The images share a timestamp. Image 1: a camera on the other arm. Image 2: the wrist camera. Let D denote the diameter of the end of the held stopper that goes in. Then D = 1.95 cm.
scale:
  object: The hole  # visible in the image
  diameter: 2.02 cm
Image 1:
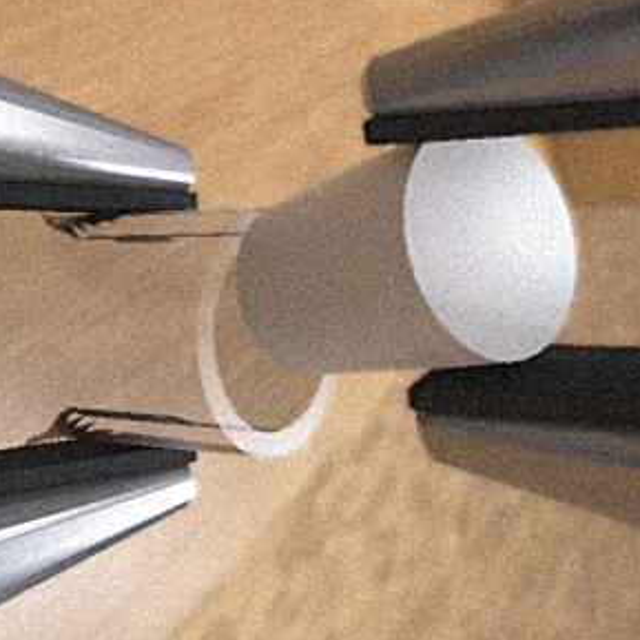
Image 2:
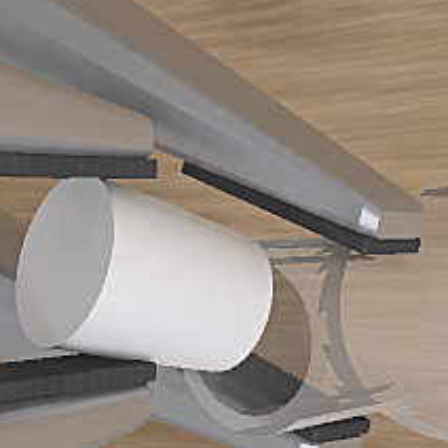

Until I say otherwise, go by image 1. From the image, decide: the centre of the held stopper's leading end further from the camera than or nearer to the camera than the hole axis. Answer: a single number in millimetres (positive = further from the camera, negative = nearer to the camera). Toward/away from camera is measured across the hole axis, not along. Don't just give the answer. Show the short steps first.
Image 1: leading end at [307, 286], hole at [275, 331]
Image 2: leading end at [226, 302], hole at [248, 337]
Let g be the gap along the axis, d the offset away from image 1's camera, and s the offset downward in image 1
s ≈ -4.5 mm
In image 1 it looks 3.0 mm out along the axis: 0.82 g + 0.58 d + 0.01 s = 3.0
In image 2 it looks 2.2 mm out along the axis: 0.64 g - 0.67 d + 0.38 s = 2.2
Solving: g = 4.7 mm, d = -1.4 mm
=> -1.4
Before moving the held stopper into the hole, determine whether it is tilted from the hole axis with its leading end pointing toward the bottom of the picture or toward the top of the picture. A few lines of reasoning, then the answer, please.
Leading end at [307, 286]
20 mm back along its center line: [456, 247]
If it were straight, that would be at [496, 287]
The difference has a component of 37.7 px toward the top of the picture
At about 11.5 px/mm, that's 37.7 / 11.5 = 3.3 mm
Its tail end leans asin(3.3 / 20) = 9° that way, so its leading end points toward the bottom of the picture
=> Down
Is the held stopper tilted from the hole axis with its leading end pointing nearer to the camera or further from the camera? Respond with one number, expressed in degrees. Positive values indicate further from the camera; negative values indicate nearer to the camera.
16
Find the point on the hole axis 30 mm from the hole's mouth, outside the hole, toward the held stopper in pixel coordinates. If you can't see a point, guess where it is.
[558, 341]
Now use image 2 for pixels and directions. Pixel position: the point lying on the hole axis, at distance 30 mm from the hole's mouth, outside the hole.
[75, 357]
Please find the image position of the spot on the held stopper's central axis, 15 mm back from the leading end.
[128, 276]
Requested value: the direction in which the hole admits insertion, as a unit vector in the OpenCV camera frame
[0.68, 0.00, 0.74]
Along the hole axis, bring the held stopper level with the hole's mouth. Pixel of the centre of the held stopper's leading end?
[250, 300]
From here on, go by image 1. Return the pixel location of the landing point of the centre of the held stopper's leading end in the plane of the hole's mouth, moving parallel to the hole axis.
[268, 286]
